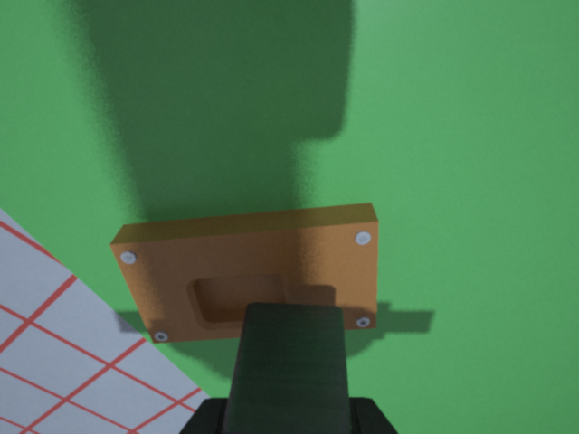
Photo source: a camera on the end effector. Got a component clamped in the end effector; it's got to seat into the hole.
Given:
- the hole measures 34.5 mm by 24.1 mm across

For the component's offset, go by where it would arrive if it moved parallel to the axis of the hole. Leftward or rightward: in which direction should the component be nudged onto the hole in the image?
Leftward
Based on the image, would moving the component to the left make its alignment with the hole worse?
No
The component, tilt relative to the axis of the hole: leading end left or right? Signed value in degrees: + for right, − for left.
+3
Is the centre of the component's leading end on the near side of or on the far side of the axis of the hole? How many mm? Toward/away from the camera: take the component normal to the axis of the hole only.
3.7 mm to the near side
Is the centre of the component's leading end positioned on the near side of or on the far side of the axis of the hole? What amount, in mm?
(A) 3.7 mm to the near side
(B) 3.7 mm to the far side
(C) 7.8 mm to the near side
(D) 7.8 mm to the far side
A
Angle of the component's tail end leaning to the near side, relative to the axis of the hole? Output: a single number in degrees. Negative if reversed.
-4
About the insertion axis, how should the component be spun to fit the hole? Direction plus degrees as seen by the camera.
CCW 6°
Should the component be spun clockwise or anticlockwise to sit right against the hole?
anticlockwise
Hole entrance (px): (240, 303)
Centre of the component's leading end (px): (294, 324)
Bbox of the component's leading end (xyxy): [247, 301, 342, 344]
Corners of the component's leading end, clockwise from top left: (247, 301), (342, 305), (337, 344), (251, 340)
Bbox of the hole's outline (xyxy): [189, 276, 288, 327]
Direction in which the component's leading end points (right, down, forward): [0.06, -0.58, 0.81]
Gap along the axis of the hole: 12.1 mm
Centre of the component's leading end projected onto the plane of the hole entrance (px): (294, 299)
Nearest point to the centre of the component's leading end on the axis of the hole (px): (236, 327)
